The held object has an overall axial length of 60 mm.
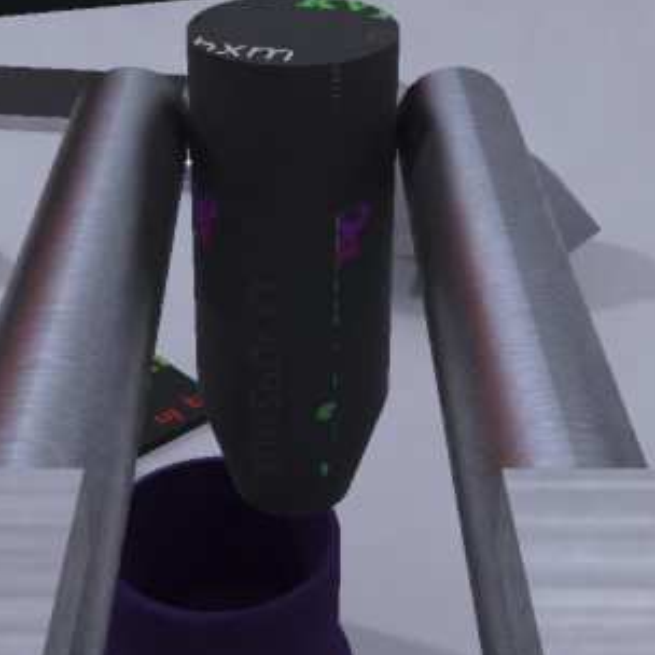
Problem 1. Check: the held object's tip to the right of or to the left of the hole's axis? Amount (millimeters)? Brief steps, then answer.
Lower end at [293, 478], hole at [218, 530]
Gap along the axis ≈ 7.7 mm
Pushed straight in, it lands at [293, 528]
Its miss has a component of 74.8 px to the right
Scale that way ≈ 7.85 px/mm
Offset = 74.8 / 7.85 = 9.5 mm
Final answer: 9.5 mm right
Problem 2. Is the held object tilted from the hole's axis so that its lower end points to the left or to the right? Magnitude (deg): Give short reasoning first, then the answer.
Lower end at [293, 478]
50 mm back along its center line: [293, 111]
If it were straight, that would be at [293, 111]
The difference has a component of 0.0 px to the right
At about 8.94 px/mm, that's 0.0 / 8.94 = 0.0 mm
Its top leans asin(0.0 / 50) = 0° that way
Final answer: 0°
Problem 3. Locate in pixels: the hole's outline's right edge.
[330, 527]
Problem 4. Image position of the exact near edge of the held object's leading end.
[295, 516]
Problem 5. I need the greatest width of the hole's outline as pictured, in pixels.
225
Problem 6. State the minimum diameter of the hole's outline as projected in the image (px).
151
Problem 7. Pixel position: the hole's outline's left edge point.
[105, 532]
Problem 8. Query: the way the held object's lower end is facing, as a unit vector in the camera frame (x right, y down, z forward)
[0.00, 0.93, 0.38]
